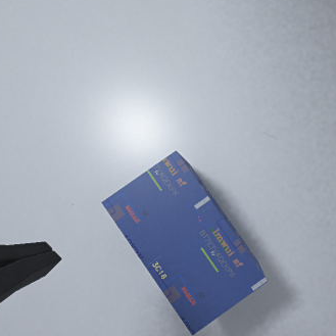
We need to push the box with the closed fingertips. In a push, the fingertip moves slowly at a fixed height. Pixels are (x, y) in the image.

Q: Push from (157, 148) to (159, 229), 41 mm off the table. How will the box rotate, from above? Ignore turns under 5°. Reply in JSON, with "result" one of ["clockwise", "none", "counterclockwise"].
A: {"result": "counterclockwise"}
